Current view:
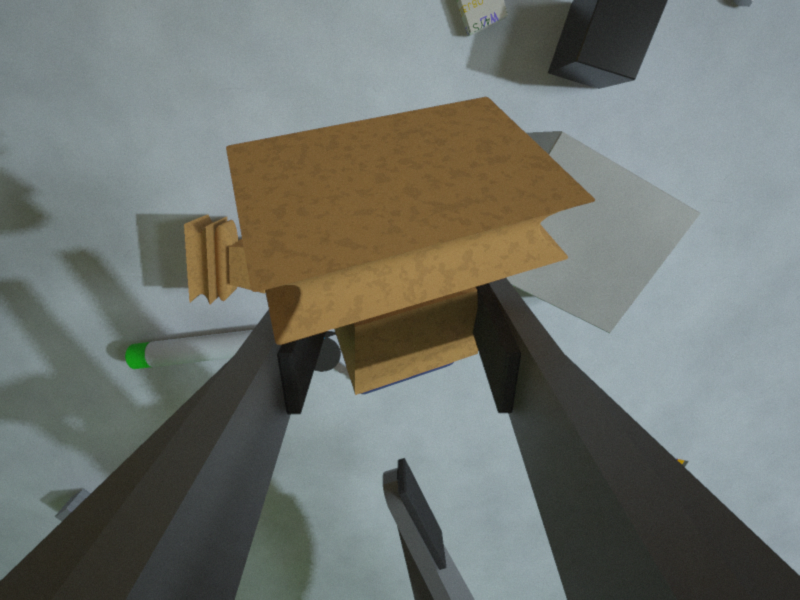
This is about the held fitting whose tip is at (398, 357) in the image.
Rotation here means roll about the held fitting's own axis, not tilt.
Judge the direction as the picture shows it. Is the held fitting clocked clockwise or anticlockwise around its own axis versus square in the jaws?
Anticlockwise
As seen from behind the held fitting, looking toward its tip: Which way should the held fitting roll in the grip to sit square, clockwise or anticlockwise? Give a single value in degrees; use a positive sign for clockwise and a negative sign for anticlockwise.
19.8
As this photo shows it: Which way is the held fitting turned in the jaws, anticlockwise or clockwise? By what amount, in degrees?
Anticlockwise, 19.8°
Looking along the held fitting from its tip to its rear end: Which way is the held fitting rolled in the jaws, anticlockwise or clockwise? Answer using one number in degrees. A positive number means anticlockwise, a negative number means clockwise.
-19.8
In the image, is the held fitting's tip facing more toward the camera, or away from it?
Away
